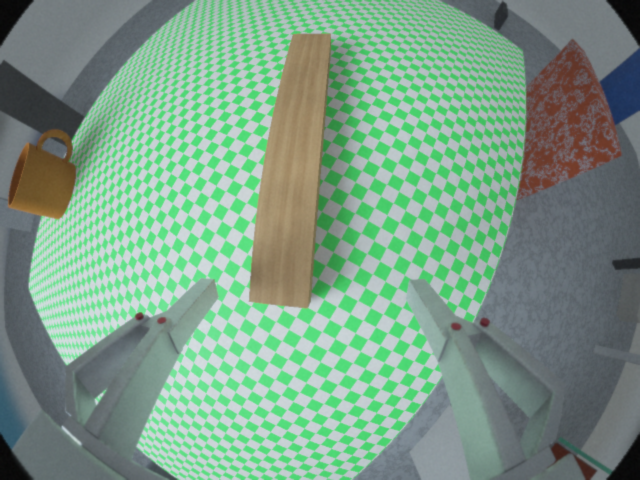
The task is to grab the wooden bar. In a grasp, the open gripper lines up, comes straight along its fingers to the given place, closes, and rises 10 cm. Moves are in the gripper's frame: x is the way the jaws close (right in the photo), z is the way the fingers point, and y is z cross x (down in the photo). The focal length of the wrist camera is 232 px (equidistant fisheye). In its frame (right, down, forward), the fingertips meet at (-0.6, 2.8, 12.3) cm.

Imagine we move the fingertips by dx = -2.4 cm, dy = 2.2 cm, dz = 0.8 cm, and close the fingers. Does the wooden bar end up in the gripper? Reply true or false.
false

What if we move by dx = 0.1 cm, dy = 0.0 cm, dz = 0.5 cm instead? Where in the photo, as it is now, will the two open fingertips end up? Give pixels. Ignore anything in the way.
(221, 284) and (406, 285)

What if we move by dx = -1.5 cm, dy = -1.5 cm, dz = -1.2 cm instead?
(179, 272) and (389, 276)

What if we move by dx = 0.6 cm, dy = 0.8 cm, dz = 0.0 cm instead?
(228, 301) and (415, 301)

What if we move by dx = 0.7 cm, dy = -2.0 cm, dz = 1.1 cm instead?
(228, 249) and (417, 248)
